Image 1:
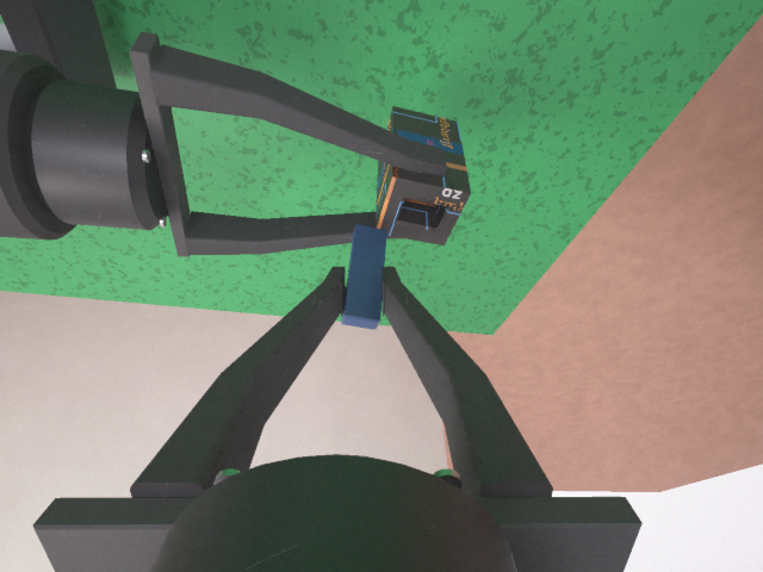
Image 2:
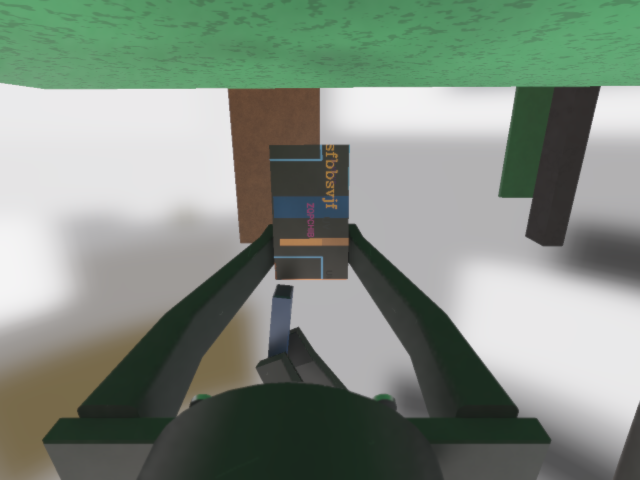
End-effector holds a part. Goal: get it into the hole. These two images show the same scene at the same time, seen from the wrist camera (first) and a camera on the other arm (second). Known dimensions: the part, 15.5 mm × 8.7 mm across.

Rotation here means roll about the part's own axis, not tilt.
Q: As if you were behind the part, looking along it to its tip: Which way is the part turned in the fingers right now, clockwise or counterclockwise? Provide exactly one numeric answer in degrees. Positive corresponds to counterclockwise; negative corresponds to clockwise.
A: -13
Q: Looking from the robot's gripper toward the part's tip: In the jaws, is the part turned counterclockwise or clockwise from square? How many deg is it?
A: Clockwise, 13 deg
